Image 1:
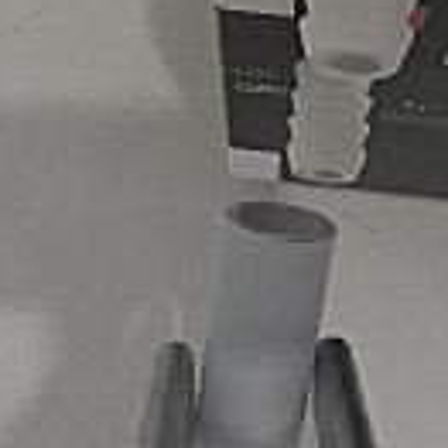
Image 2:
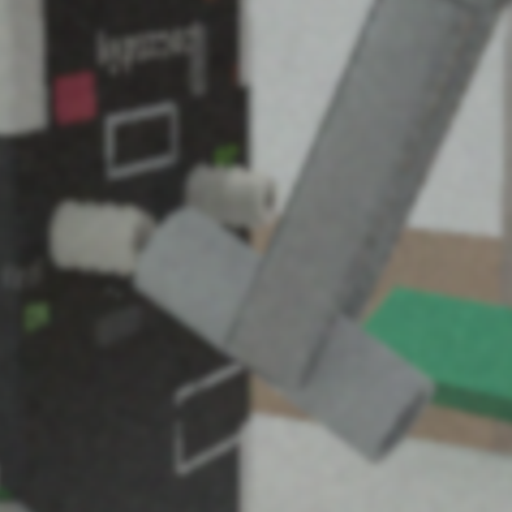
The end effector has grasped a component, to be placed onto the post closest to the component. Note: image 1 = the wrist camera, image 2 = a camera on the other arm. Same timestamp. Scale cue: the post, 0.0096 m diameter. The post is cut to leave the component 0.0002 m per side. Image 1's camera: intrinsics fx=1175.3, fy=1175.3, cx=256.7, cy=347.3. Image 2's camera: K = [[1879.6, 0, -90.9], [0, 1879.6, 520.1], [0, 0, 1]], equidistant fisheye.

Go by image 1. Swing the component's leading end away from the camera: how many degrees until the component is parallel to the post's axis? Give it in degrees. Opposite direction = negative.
29
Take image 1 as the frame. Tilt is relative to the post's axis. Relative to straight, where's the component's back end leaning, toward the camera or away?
It's leaning away from the camera.
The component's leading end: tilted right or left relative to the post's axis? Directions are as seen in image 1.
Right
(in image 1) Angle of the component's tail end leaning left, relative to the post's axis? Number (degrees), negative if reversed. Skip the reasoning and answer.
3
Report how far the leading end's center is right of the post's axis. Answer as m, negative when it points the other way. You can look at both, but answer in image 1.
-0.004
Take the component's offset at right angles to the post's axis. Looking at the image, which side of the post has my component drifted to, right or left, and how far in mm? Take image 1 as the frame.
Left, 4 mm
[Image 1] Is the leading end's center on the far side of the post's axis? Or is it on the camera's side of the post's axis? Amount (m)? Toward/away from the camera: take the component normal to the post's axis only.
0.001 m to the camera's side
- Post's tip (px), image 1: (323, 175)
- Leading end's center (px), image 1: (279, 219)
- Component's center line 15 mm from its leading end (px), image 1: (262, 336)
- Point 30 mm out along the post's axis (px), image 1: (295, 430)
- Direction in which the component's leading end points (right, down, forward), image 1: [0.13, -0.90, -0.41]
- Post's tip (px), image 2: (144, 241)
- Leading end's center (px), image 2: (165, 247)
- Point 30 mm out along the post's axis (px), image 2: (340, 261)
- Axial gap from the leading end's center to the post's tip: 0.006 m
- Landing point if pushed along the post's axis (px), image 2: (128, 243)
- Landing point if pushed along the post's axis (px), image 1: (285, 170)
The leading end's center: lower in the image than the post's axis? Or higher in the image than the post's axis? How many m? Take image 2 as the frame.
0.000 m
